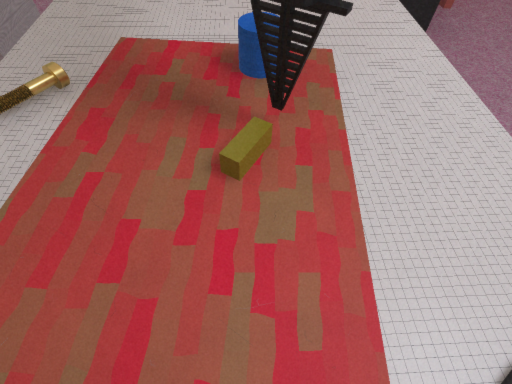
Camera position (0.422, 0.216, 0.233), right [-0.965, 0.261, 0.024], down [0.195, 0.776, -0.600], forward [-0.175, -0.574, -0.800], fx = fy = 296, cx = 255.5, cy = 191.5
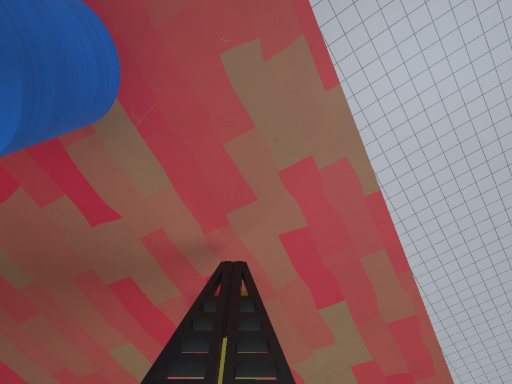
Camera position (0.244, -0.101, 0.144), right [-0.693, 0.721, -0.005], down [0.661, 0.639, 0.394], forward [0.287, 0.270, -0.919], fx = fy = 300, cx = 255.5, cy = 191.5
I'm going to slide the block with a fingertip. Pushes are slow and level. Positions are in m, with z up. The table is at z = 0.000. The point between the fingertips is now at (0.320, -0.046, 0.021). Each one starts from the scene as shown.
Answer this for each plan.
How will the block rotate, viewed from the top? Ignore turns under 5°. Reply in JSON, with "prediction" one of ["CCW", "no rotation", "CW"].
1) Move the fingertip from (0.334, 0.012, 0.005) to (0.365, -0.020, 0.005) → {"prediction": "CCW"}
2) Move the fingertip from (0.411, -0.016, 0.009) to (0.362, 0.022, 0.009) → {"prediction": "CCW"}
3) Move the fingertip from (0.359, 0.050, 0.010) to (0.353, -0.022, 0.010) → {"prediction": "CCW"}
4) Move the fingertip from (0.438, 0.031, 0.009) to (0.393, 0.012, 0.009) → {"prediction": "no rotation"}
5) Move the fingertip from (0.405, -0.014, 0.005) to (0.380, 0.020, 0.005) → {"prediction": "CCW"}
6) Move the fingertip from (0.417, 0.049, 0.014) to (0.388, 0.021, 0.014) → {"prediction": "no rotation"}
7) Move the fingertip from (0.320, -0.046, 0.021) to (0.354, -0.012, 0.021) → {"prediction": "no rotation"}
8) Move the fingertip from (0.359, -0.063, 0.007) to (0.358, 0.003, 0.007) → {"prediction": "CW"}
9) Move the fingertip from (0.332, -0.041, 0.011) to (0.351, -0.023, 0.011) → {"prediction": "no rotation"}
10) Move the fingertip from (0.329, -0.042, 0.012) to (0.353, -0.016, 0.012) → {"prediction": "no rotation"}
